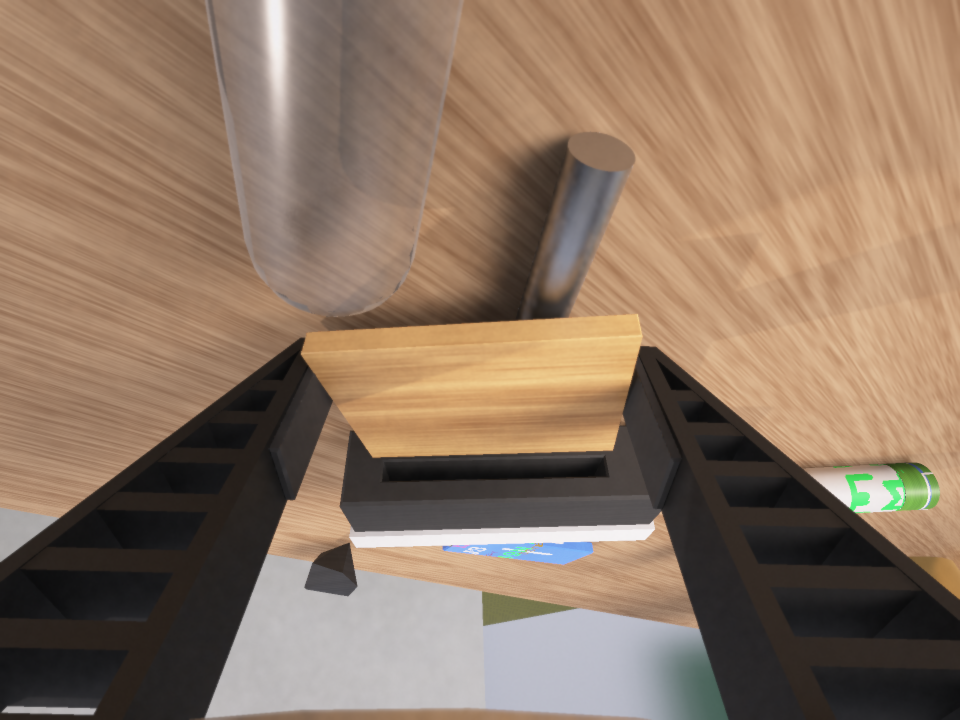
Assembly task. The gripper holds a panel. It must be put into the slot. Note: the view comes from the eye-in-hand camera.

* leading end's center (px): (490, 445)
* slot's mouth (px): (494, 468)
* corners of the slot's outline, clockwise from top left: (383, 461), (603, 456), (607, 475), (381, 480)
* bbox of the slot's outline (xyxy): [381, 456, 607, 480]
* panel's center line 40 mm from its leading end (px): (467, 337)
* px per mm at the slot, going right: 4.1
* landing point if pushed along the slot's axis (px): (488, 465)

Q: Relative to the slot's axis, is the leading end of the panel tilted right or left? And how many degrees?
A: right, 7.2 degrees

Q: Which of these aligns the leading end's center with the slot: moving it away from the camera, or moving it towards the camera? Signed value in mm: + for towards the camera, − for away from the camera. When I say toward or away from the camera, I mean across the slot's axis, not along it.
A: 0.7

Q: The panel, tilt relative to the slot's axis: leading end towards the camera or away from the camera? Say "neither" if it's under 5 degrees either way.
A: neither

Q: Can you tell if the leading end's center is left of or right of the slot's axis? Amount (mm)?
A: left, 1.6 mm
